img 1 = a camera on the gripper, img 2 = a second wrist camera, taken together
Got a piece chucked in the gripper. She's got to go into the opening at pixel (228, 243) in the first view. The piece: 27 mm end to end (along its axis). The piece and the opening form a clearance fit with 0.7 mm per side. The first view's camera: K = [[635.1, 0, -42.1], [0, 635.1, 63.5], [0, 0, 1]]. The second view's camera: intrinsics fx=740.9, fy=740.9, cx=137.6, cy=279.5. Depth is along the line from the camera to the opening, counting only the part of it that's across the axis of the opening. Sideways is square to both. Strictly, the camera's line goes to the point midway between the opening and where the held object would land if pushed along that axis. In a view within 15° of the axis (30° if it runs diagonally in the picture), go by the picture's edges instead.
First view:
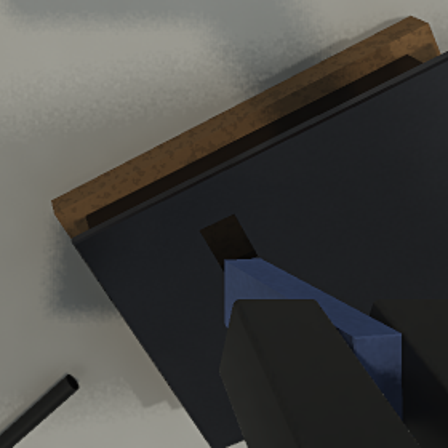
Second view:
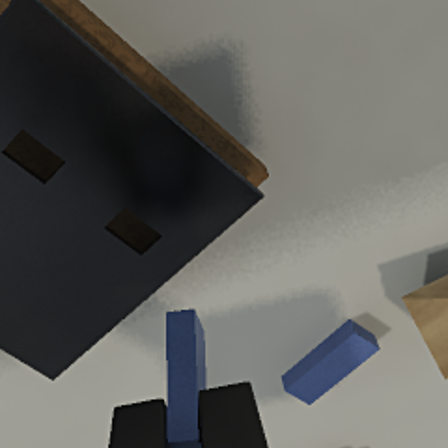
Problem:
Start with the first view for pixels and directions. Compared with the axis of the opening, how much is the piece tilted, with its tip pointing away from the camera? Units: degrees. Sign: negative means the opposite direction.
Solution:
+13
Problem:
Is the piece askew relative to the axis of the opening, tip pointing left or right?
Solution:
Left
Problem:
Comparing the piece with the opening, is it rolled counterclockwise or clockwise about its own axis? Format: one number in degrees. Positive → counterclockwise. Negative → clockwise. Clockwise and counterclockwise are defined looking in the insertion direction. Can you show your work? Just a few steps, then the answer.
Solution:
Across its tip, its midline runs from [241, 258] to [242, 324]
Matched to the opening, that would run from [225, 264] to [259, 318]
So it's rolled about 32° clockwise
=> -32
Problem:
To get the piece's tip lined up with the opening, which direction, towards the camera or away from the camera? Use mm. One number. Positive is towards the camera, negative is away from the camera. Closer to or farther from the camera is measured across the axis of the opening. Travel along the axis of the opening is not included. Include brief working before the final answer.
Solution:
The first view: tip at [242, 291], opening at [228, 243]
The second view: tip at [185, 321], opening at [133, 232]
Let g be the gap along the axis, d the offset away from the first view's camera, and s the offset to the right in the first view
s ≈ -2.2 mm
In the first view it looks 6.8 mm out along the axis: 0.66 g + 0.75 d + 0.01 s = 6.8
In the second view it looks 18.2 mm out along the axis: 0.54 g - 0.57 d + 0.62 s = 18.2
Solving: g = 23.8 mm, d = -11.8 mm
=> -11.8
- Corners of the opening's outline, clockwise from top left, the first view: [199, 230], [234, 213], [258, 256], [223, 272]
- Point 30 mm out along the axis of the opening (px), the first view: [306, 370]
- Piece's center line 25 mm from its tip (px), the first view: [366, 372]
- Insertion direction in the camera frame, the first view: [0.02, -0.36, 0.93]
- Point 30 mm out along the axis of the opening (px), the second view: [135, 318]
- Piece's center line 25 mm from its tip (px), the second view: [188, 441]
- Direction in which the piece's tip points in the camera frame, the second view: [0.01, -0.85, 0.53]
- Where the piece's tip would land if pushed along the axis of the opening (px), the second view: [178, 254]
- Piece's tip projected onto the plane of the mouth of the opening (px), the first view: [191, 203]
